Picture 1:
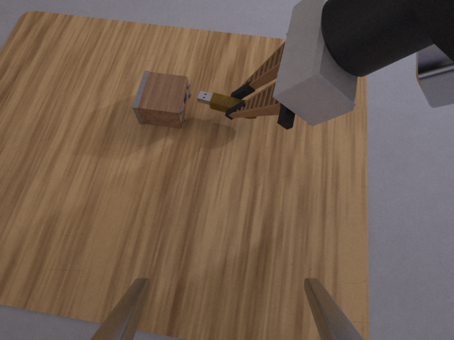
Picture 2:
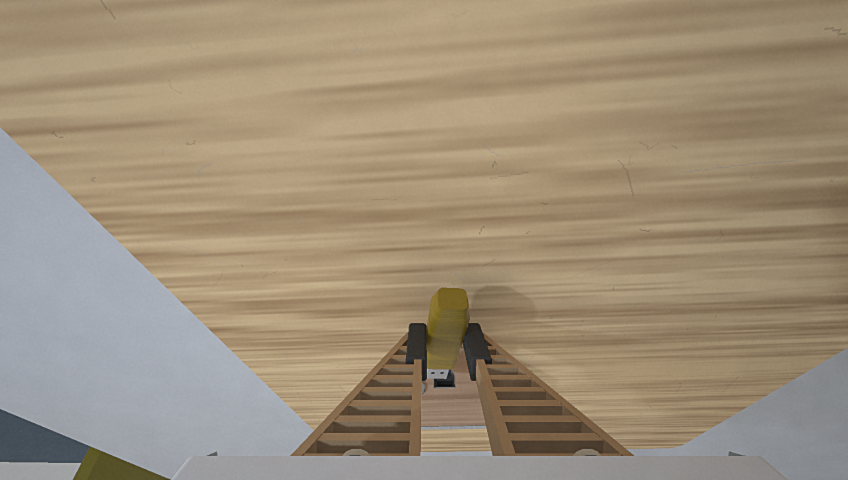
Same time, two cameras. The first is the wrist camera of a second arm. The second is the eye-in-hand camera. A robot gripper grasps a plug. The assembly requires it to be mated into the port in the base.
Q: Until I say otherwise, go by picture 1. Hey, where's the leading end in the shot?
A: (198, 96)
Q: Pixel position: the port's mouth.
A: (185, 98)
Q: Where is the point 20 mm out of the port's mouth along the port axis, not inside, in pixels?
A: (208, 101)
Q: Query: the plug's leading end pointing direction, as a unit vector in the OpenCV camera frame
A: [-0.95, -0.28, 0.13]
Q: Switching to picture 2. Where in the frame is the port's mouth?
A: (444, 377)
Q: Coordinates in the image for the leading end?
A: (435, 369)
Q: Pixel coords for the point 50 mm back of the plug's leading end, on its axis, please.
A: (451, 302)
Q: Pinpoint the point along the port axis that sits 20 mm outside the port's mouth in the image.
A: (442, 357)
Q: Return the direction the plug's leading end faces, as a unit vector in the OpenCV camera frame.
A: [-0.07, 0.66, 0.75]
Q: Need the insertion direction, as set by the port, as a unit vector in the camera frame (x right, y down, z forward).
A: [0.08, 0.65, 0.75]
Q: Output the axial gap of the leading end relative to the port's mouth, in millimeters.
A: 11.2 mm
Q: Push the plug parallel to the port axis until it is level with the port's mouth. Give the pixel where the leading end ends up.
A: (437, 380)
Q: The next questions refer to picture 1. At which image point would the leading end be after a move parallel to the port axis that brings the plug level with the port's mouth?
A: (185, 95)
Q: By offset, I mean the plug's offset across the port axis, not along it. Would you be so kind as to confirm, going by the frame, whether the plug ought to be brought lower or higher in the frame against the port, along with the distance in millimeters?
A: Lower, 3.0 mm
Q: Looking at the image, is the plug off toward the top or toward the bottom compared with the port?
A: It's off toward the top of the image.
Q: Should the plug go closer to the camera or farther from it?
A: Closer
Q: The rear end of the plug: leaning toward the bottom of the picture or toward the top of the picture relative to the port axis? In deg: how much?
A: Down, 7°
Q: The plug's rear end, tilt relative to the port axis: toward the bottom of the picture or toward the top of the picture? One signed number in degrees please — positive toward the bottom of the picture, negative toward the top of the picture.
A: 7
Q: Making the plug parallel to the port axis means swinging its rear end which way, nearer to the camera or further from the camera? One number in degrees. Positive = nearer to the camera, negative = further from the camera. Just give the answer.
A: -5
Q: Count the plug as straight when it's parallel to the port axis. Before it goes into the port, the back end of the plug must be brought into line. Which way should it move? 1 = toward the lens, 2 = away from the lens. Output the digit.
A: 2
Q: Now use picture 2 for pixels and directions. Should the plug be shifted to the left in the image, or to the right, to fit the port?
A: It should be shifted to the right.
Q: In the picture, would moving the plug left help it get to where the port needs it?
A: No
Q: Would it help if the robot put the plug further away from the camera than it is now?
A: Yes
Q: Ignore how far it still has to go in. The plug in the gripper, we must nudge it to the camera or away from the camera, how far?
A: Away from the camera, 0.8 mm.
